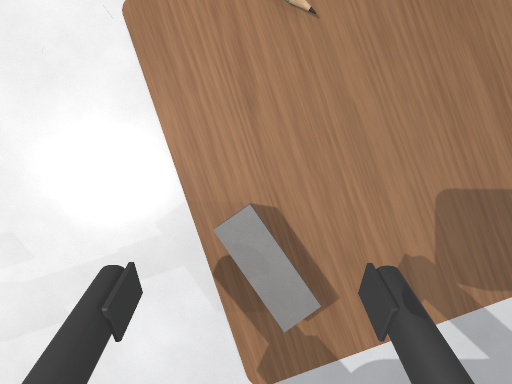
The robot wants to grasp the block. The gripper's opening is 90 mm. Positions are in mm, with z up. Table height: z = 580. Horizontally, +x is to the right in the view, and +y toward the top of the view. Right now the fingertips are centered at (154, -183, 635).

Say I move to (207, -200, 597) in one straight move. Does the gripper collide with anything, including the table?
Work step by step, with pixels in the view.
Path of the gripper's tip: (251, 277) to (346, 285)
Height above the table: 55 mm to 17 mm
After 57 mm, a finger hits the block at (249, 282).
Answer: Yes
